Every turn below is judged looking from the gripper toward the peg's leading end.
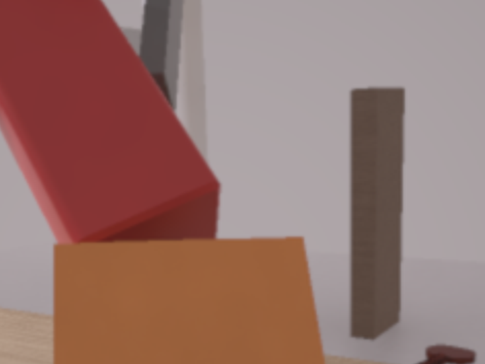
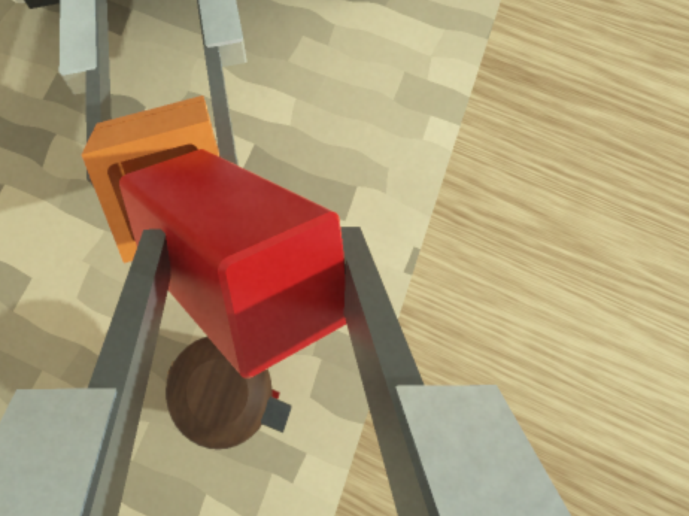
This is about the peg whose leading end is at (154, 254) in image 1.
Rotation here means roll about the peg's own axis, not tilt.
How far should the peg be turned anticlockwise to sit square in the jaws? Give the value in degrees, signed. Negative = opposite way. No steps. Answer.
-10
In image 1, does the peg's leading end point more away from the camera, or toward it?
Toward
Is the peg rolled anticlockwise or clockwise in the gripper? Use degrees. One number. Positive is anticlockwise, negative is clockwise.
+10
